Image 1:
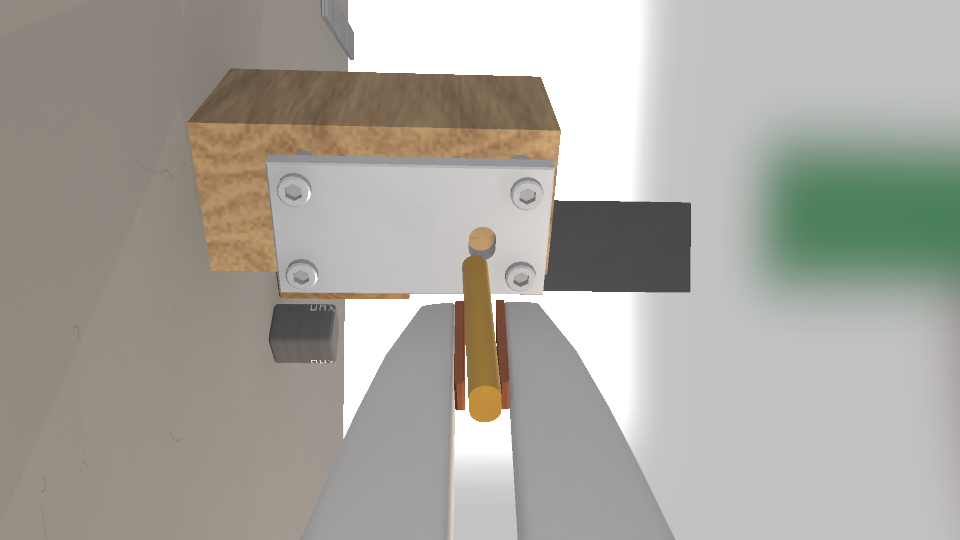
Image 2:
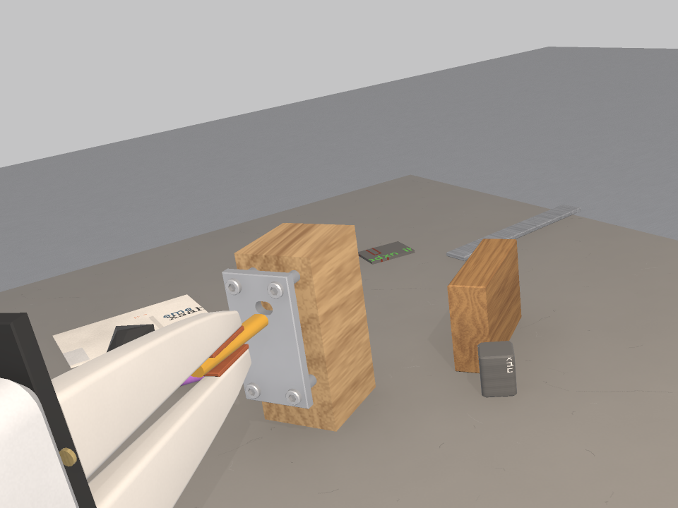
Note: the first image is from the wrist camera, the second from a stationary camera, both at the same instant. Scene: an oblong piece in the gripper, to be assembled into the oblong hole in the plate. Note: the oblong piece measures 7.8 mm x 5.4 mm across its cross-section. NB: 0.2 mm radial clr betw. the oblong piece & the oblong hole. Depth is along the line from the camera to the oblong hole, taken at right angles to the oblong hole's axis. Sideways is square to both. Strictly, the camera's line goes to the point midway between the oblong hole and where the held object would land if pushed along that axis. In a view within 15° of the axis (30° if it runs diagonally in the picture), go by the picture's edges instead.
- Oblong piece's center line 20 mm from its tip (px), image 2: (230, 342)
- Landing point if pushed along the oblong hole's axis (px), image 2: (270, 312)
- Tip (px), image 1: (475, 271)
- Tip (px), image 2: (260, 320)
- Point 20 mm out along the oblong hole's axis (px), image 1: (487, 294)
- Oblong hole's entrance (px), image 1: (482, 243)
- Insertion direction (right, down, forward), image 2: [0.46, -0.35, 0.81]
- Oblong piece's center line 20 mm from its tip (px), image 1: (479, 326)
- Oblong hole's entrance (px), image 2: (263, 308)
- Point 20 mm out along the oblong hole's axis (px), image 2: (235, 329)
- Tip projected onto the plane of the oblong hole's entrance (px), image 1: (473, 254)

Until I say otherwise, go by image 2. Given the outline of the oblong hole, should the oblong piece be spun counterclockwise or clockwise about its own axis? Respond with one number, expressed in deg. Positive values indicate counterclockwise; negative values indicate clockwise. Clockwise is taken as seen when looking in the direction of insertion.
-4

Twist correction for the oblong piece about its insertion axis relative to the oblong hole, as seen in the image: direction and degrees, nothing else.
clockwise 4°

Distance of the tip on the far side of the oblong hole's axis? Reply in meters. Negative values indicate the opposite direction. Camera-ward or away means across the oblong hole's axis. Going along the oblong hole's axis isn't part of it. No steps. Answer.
-0.001

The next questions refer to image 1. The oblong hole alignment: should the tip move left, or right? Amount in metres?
0.002 m right

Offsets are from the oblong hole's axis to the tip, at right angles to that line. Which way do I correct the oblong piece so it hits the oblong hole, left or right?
right

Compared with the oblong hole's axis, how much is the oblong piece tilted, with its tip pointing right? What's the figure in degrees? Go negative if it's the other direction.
0
